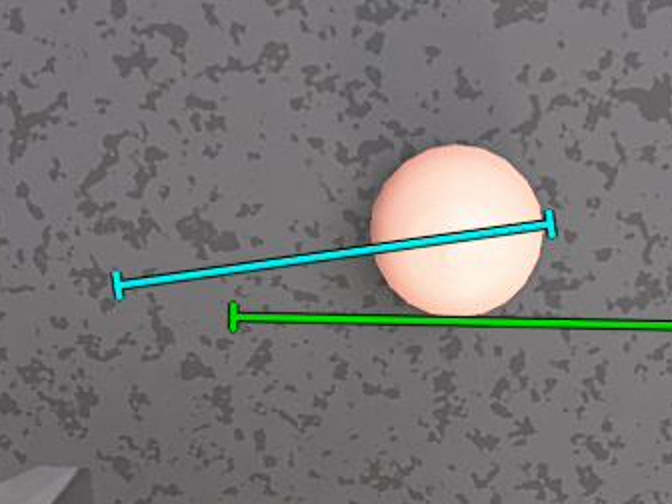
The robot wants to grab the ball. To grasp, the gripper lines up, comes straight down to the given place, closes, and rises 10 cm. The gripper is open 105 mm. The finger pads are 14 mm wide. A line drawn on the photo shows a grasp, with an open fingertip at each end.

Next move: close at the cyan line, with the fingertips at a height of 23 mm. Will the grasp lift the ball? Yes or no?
Yes
